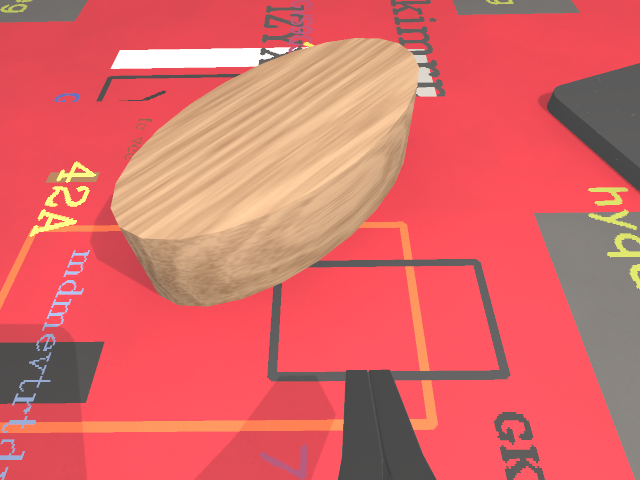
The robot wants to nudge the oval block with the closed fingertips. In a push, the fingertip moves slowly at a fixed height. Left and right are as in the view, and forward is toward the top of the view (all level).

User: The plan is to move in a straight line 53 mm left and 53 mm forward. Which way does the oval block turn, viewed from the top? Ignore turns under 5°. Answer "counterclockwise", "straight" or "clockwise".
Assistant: clockwise
